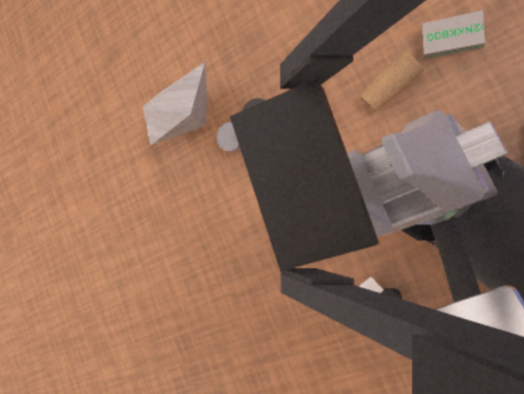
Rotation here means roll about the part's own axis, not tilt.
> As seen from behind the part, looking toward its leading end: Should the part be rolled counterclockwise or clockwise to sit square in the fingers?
Clockwise

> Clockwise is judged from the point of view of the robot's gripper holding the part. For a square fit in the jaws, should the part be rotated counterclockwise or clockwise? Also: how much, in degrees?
17.9° clockwise
